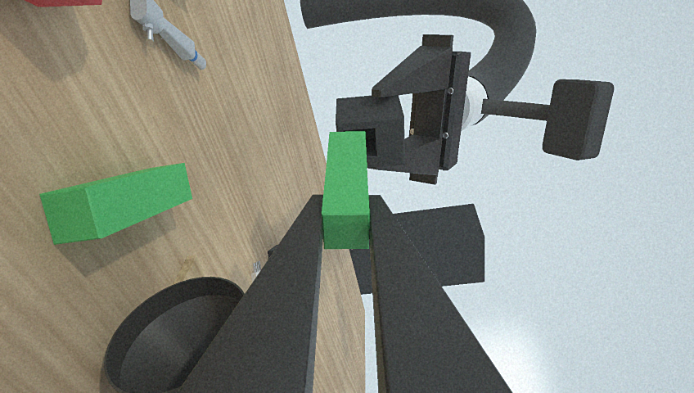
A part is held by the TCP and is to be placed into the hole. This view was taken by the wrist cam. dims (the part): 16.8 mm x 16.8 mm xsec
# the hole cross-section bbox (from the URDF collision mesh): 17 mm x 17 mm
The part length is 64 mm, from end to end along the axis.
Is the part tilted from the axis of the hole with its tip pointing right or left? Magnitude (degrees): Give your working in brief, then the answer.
Tip at [347, 146]
50 mm back along its center line: [346, 209]
If it were straight, that would be at [347, 206]
The difference has a component of 1.5 px left
At about 2.58 px/mm, that's 1.5 / 2.58 = 0.6 mm
Its rear end leans asin(0.6 / 50) = 1° that way, so its tip points right
Final answer: right, 1 deg
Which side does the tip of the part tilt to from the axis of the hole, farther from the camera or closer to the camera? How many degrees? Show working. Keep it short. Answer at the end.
If it were straight, the part would be seen about 27° from end-on
It's seen about 29° from end-on
Its rear end leans 29 - 27 = 2° farther from the camera, so its tip points closer to the camera
Final answer: closer, 2 deg
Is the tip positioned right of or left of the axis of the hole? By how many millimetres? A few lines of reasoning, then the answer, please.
Tip at [347, 146], hole at [360, 143]
Gap along the axis ≈ 27.6 mm
Pushed straight in, it lands at [347, 123]
Its miss has a component of 12.2 px left
Scale that way ≈ 1.84 px/mm
Offset = 12.2 / 1.84 = 6.6 mm
Final answer: left, 6.6 mm
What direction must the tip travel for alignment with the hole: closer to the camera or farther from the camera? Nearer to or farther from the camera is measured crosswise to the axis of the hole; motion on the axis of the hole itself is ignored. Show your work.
Tip at [347, 146], hole at [360, 143]
Gap along the axis ≈ 27.6 mm
Pushed straight in, it lands at [347, 123]
Its miss has a component of 21.0 px closer to the camera
Scale that way ≈ 1.68 px/mm
Offset = 21.0 / 1.68 = 12.5 mm
Final answer: farther
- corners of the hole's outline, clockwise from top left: [343, 131], [374, 128], [376, 156], [346, 158]
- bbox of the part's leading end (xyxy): [330, 131, 364, 161]
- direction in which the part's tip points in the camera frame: [0.01, -0.57, 0.82]
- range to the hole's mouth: 24.0 cm
